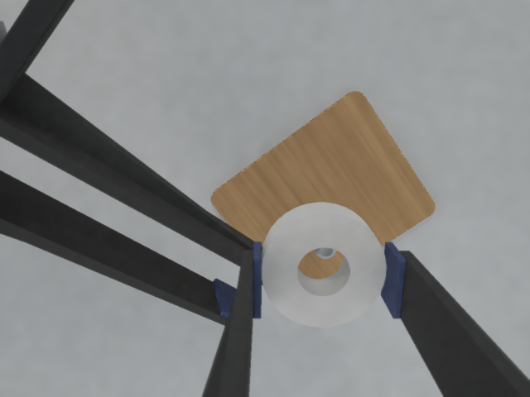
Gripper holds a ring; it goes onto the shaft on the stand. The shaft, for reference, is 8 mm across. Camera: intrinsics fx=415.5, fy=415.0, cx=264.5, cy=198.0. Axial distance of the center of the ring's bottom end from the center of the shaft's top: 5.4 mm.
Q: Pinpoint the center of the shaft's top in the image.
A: (326, 250)

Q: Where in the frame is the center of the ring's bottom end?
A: (319, 256)

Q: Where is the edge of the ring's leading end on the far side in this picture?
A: (335, 305)

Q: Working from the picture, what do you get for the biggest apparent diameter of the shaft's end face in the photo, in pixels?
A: 14 px

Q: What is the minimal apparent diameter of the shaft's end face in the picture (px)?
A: 12 px

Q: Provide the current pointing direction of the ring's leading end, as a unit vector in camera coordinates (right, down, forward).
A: [0.01, -0.26, 0.97]

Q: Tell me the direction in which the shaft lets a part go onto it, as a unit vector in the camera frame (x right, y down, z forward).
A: [0.00, -0.27, 0.96]

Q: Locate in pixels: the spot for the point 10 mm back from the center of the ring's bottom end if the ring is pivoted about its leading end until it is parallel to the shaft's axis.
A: (322, 269)

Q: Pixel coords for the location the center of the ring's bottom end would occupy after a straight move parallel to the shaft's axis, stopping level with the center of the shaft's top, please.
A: (317, 250)

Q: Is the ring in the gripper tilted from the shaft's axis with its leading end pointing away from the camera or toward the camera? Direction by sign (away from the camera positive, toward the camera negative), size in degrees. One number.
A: 0

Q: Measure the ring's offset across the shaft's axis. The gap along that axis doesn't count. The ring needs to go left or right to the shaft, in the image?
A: Right

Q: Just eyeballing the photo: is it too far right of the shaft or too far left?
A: It's too far left.
